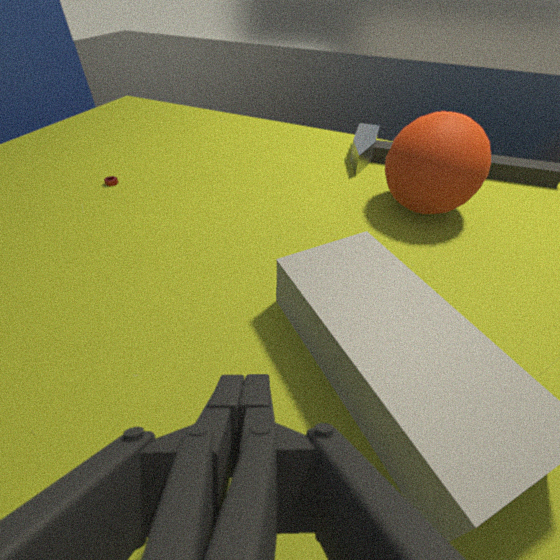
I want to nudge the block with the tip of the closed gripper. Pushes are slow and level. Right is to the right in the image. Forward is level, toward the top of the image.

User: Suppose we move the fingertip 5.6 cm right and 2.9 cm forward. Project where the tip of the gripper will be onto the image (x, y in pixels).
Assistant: (378, 341)

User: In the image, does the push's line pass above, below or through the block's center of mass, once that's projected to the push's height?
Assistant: Through it

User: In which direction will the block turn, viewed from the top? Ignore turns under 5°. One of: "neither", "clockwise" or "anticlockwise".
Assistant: neither
